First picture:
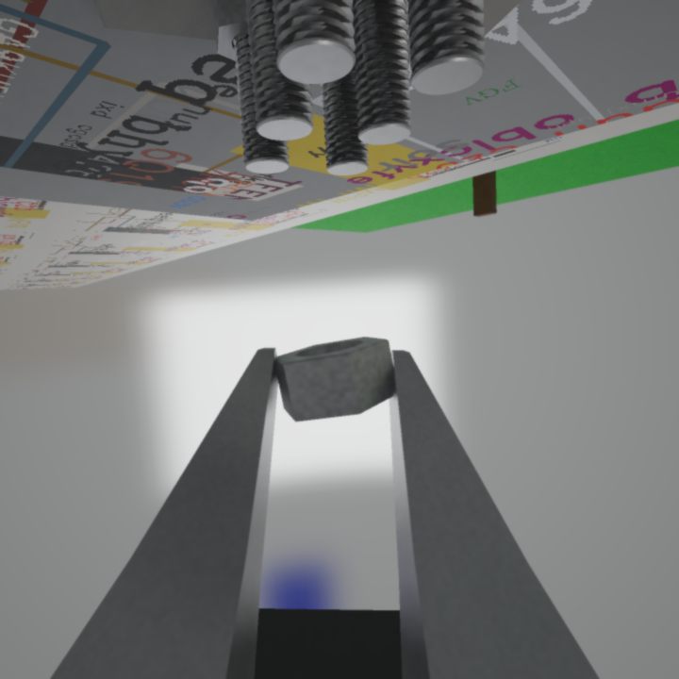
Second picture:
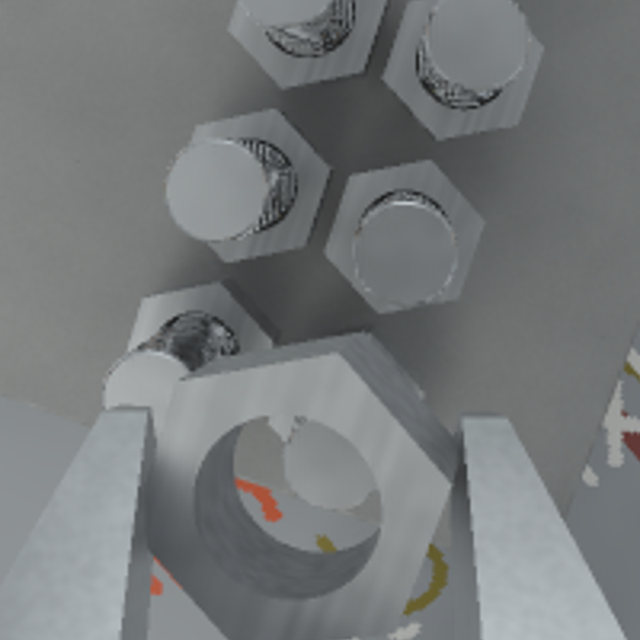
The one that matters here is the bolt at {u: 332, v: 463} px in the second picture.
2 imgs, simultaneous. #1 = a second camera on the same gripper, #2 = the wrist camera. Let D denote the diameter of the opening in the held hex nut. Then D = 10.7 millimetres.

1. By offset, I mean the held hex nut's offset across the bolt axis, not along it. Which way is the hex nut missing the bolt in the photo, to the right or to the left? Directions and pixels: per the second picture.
It's missing it to the right.

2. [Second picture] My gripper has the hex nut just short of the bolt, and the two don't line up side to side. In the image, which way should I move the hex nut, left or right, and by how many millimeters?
Left, 1.2 mm

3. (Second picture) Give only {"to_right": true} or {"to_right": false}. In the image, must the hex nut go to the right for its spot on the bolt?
{"to_right": false}

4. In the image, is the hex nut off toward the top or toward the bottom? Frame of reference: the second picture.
Top

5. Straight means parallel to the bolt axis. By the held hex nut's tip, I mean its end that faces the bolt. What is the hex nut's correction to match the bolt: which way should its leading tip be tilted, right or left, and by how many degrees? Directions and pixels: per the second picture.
Left, 7 degrees
